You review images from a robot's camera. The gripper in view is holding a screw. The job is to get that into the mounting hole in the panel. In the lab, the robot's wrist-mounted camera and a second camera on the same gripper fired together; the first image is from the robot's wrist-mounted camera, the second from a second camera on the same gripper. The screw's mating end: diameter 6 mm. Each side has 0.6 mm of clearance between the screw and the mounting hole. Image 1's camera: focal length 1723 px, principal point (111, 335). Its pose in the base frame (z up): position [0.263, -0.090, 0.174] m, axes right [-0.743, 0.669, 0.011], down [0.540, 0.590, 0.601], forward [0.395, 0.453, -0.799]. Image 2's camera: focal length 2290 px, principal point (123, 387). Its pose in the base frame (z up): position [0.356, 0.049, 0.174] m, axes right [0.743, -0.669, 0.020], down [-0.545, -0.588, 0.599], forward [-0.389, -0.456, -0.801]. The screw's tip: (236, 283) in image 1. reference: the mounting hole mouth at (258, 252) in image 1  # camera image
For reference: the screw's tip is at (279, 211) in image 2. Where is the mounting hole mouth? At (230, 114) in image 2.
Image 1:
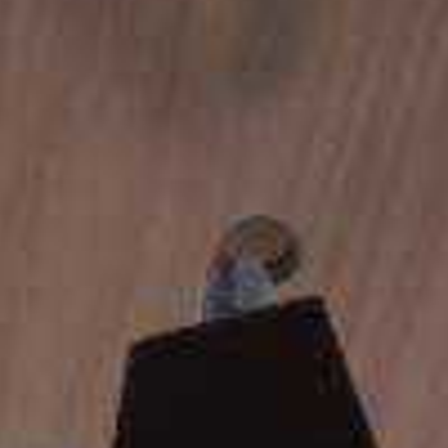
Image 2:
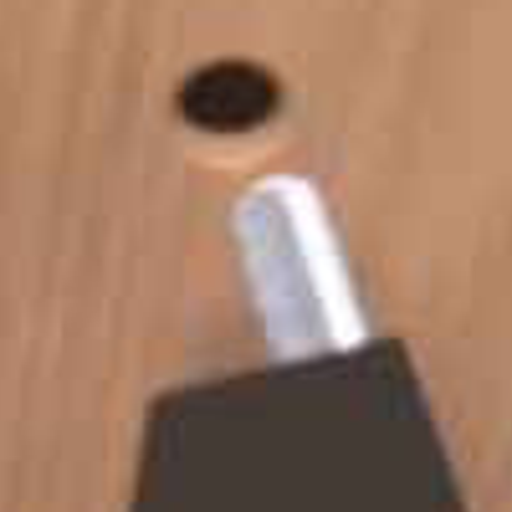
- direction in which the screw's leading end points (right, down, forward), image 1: [0.11, -0.49, 0.86]
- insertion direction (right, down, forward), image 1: [-0.01, -0.60, 0.80]
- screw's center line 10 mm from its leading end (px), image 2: (310, 316)
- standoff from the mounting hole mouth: 8 mm
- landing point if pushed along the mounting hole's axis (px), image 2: (269, 144)
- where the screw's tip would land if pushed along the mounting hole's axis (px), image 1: (230, 231)
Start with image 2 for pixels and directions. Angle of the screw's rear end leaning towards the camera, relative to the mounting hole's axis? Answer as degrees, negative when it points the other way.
-8
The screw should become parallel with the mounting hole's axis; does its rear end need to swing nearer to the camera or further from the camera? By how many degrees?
8 deg nearer
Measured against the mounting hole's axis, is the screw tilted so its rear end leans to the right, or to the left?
right
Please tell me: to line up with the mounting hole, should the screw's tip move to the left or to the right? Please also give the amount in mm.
2 mm left
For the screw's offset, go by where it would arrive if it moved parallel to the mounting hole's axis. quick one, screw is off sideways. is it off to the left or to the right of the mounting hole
to the right
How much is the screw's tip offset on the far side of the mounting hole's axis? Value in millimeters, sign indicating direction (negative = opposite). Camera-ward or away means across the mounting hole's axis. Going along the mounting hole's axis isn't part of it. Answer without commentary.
3
